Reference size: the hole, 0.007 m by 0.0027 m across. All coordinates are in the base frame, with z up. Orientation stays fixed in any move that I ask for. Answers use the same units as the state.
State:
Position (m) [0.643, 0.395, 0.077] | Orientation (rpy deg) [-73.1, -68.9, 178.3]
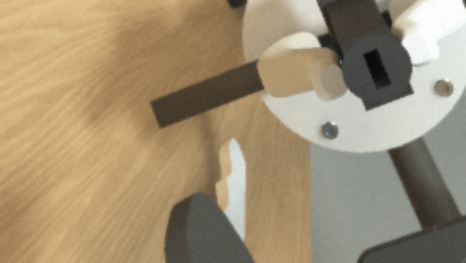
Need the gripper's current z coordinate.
0.077
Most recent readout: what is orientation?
[-73.1, -68.9, 178.3]
